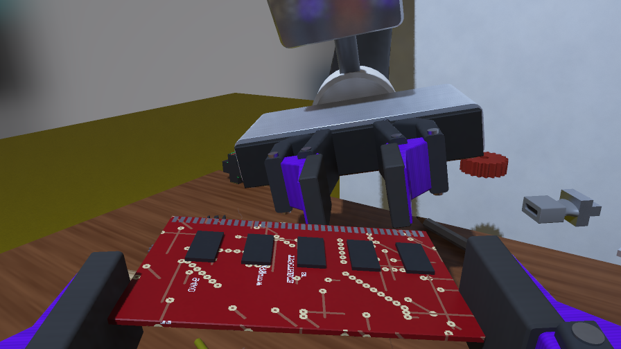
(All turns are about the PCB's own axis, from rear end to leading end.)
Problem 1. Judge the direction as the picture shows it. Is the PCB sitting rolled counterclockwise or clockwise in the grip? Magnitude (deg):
Clockwise, 6 deg
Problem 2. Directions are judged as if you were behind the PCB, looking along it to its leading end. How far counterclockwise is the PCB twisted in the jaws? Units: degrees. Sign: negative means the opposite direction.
-6
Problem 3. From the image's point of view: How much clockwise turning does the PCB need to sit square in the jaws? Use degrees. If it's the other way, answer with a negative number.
-6
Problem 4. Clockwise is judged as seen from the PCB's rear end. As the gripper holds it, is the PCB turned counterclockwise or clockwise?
Clockwise
